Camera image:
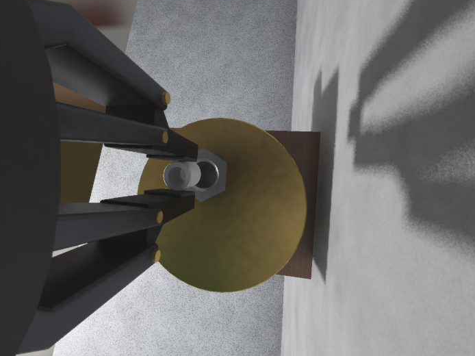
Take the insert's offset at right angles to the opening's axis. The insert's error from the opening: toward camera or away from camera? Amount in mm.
Away from camera, 2.6 mm.
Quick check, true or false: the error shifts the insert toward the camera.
False
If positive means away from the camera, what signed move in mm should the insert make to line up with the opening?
-2.6 mm
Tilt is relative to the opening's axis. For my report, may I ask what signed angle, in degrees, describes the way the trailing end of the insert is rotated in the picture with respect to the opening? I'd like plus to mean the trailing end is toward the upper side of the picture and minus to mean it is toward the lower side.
-5°
